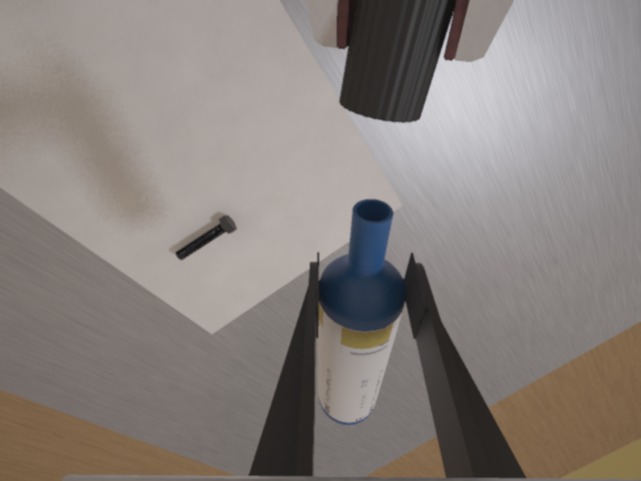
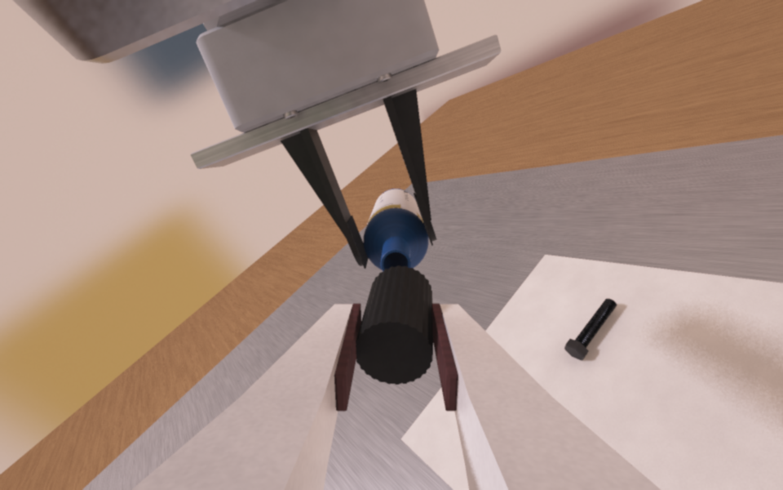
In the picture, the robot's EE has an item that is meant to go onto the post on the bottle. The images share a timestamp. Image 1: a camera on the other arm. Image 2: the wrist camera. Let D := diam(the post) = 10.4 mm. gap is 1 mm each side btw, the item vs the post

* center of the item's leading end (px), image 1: (379, 108)
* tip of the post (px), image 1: (372, 210)
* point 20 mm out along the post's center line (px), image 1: (383, 136)
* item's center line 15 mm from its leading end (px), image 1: (400, 20)
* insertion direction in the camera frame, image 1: [0.00, 0.72, 0.69]
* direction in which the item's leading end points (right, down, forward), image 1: [-0.14, 0.80, 0.59]
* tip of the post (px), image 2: (395, 264)
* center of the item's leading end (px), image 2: (401, 293)
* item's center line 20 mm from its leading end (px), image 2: (394, 341)
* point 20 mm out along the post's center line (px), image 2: (395, 285)
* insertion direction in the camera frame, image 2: [0.00, -0.24, 0.97]
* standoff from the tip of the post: 25.6 mm
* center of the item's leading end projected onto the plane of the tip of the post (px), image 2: (400, 264)
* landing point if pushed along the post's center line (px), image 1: (366, 209)

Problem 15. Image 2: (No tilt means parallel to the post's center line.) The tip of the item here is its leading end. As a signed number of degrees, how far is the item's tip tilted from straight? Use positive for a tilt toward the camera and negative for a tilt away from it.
+10°

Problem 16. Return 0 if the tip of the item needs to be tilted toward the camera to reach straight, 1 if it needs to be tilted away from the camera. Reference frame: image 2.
1

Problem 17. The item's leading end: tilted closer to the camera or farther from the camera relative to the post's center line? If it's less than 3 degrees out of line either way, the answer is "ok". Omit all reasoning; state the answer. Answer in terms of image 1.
closer

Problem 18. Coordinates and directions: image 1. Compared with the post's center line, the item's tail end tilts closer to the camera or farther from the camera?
farther
